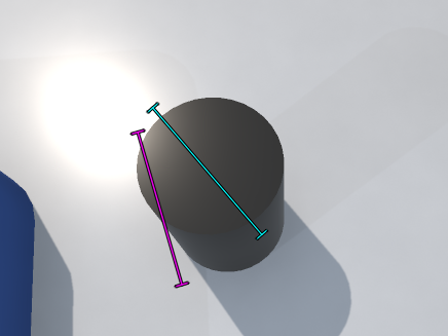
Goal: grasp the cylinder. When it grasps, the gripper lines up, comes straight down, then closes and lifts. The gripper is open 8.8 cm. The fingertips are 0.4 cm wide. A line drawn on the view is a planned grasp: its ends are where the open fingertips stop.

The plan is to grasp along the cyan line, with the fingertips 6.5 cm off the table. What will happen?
It's held firmly, and lifts cleanly.
